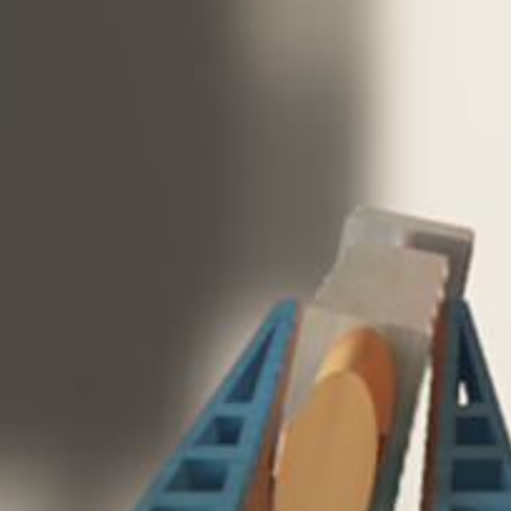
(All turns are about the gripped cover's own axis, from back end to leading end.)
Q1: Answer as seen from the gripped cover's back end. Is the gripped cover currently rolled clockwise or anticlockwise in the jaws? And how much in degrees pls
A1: clockwise, 11 degrees

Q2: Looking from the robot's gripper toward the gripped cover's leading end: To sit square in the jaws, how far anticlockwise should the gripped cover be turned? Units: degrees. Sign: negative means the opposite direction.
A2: 11

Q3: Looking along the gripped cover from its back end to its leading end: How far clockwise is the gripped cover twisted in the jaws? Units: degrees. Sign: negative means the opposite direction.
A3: 11

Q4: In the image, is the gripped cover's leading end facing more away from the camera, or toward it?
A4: away
